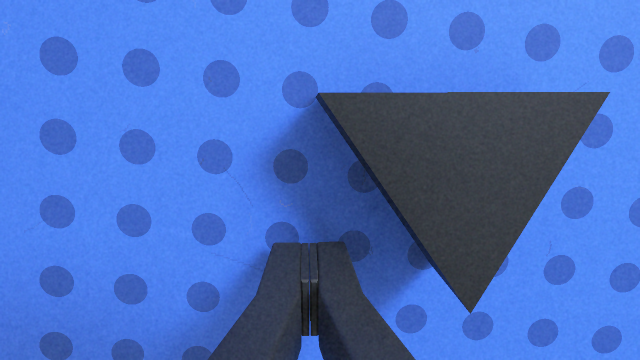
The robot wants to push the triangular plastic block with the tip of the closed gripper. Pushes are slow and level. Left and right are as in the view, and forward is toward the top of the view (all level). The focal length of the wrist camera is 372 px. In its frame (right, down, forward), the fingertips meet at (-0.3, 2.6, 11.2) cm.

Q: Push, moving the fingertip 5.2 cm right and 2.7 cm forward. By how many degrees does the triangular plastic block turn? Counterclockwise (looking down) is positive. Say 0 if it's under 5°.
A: 56
